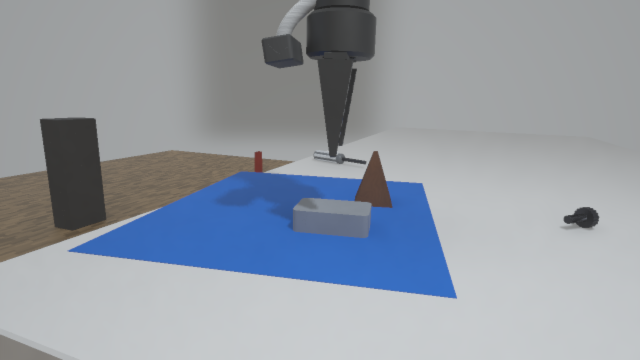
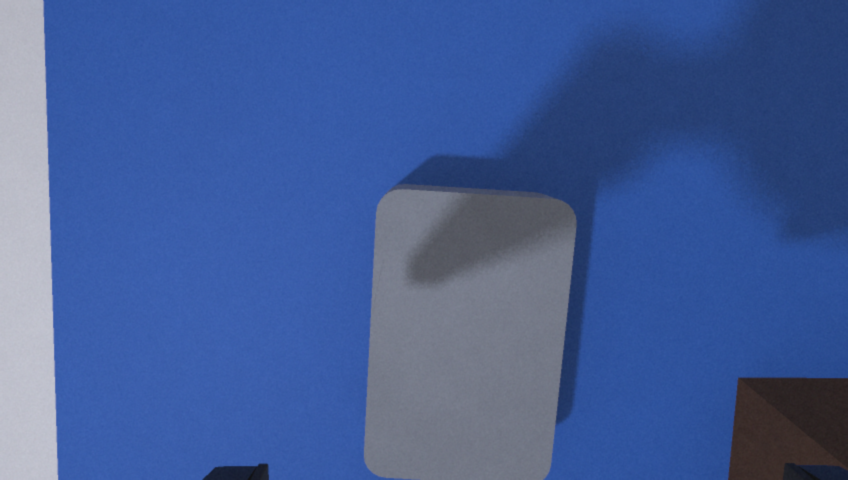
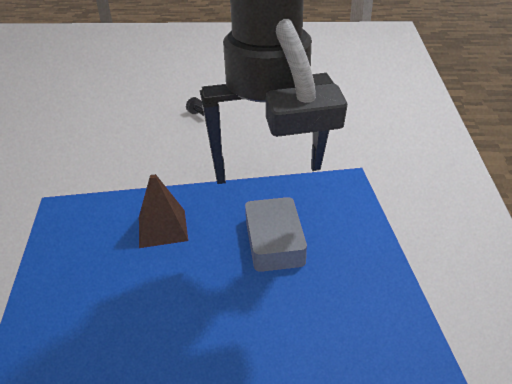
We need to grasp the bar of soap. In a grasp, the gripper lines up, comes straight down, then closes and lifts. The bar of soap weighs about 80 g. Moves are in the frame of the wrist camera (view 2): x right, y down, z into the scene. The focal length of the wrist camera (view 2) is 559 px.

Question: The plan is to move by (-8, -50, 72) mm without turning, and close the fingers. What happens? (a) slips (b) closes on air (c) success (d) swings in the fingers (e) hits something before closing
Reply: c

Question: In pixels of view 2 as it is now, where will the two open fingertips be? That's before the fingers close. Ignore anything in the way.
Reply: (311, 202) and (596, 202)

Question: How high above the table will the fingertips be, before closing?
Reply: 6 mm

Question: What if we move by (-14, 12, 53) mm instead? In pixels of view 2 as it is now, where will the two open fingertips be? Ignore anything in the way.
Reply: (272, 440) and (596, 439)

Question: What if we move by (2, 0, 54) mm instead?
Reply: (334, 390) and (655, 389)
